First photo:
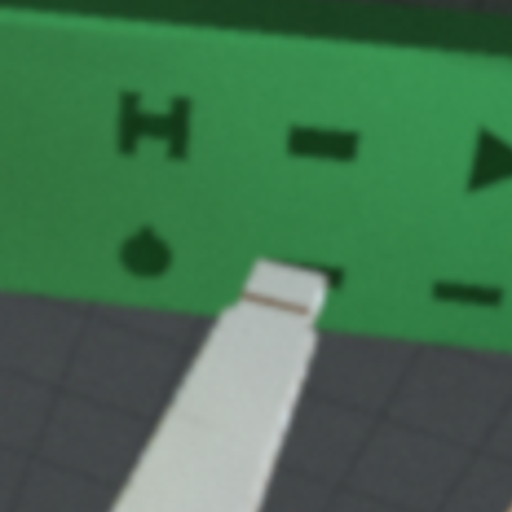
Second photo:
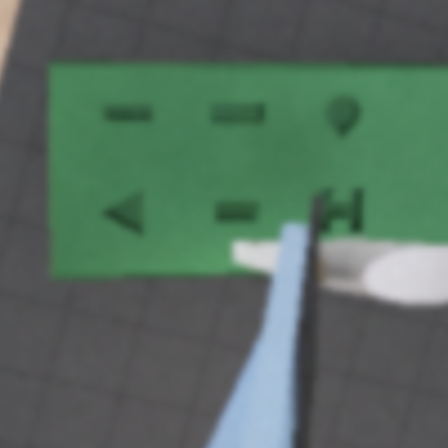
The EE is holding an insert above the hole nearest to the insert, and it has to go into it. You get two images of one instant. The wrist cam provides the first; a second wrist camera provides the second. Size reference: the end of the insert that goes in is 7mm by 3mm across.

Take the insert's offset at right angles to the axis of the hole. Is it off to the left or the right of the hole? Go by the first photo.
left

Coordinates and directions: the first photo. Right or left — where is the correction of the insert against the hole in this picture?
Right

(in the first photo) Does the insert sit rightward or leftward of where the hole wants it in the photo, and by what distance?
Leftward, 1 mm

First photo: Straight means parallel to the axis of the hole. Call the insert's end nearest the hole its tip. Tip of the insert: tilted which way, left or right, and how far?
11° to the right

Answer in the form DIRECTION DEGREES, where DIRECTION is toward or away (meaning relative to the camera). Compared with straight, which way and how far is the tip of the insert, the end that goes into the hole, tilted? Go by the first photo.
toward 10

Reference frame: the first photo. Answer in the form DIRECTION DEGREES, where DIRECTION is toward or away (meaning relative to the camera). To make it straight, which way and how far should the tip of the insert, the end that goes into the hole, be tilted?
away 10

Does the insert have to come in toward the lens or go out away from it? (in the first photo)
out

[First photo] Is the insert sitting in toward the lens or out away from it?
in

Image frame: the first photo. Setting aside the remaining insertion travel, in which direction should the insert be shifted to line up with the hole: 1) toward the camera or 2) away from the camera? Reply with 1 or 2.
2
